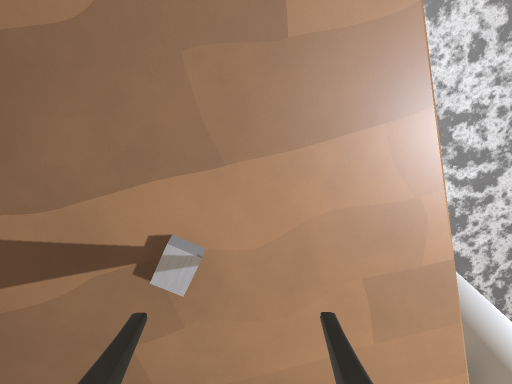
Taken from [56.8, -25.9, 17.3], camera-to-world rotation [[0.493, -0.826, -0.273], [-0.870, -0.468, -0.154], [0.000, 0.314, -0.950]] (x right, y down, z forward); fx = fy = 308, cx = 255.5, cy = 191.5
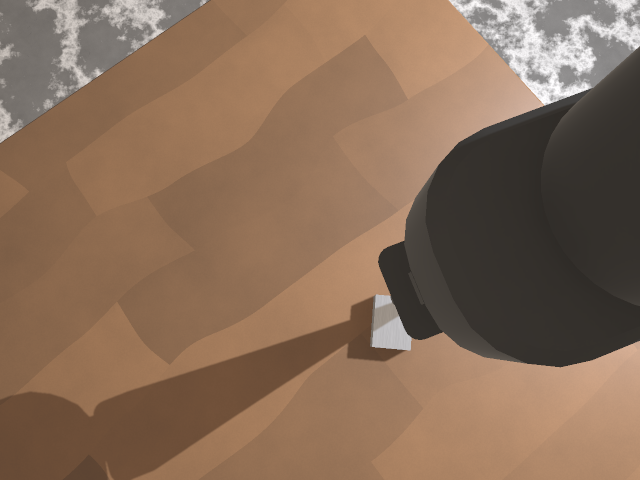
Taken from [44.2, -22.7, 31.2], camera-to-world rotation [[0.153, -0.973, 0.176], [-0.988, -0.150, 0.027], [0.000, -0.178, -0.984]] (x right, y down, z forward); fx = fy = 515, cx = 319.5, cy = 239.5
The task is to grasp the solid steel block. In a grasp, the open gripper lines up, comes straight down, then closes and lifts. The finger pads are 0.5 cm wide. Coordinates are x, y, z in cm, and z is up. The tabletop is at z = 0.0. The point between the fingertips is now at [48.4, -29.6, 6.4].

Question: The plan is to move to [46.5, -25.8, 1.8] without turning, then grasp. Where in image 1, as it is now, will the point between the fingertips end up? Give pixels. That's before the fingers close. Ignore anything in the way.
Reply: [164, 255]

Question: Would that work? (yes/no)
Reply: no

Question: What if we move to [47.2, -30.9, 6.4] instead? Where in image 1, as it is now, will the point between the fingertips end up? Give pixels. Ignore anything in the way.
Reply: [247, 347]

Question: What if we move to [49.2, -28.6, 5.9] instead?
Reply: [222, 284]

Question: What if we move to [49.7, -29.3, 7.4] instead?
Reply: [242, 305]
